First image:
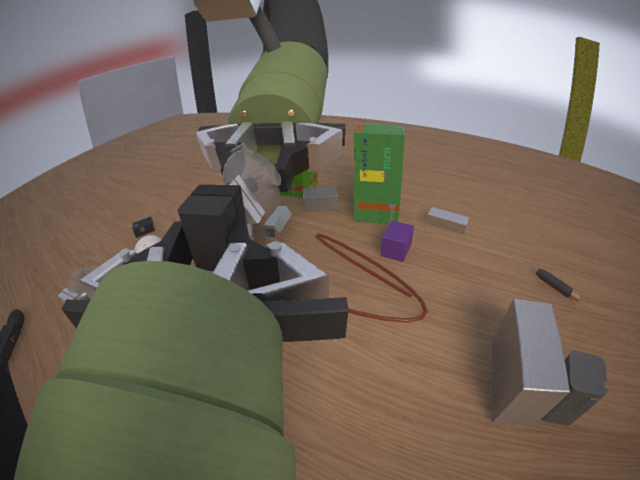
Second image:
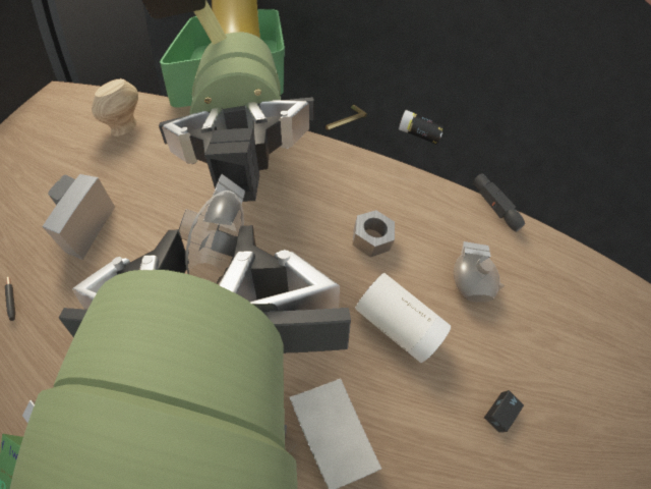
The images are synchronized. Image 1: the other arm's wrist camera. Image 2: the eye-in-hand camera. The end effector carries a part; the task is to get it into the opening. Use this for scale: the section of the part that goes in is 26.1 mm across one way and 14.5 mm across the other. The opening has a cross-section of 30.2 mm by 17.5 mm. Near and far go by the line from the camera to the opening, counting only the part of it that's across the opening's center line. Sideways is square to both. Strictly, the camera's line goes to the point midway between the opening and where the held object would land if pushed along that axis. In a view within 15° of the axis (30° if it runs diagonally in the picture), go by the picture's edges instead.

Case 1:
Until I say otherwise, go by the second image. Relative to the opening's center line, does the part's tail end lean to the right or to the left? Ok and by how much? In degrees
left, 3°
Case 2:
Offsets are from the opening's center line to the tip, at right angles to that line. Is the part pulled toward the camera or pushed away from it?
pushed
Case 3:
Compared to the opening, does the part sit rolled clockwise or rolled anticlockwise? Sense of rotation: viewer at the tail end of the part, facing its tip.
clockwise
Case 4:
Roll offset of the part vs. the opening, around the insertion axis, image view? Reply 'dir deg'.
cw 29
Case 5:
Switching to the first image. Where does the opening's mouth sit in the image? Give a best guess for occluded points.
(225, 215)
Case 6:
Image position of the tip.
(234, 209)
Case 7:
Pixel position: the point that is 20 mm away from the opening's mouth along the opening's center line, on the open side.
(238, 195)
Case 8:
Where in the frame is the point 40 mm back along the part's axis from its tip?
(258, 176)
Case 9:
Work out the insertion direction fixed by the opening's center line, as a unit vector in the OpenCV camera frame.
[-0.10, 0.60, -0.79]
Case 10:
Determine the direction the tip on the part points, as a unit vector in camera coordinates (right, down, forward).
[-0.16, 0.60, -0.78]
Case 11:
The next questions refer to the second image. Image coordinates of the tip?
(227, 194)
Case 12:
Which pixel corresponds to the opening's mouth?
(231, 179)
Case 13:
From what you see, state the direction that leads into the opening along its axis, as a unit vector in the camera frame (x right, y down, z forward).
[-0.05, -0.80, 0.60]
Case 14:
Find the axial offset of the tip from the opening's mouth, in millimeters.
9 mm
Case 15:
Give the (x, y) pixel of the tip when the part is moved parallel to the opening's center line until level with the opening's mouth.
(230, 183)
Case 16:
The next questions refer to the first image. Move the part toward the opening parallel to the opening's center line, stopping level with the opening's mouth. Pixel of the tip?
(228, 219)
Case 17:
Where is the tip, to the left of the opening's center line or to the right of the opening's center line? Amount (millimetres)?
right, 2 mm
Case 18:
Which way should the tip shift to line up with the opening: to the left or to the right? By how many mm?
left, 2 mm
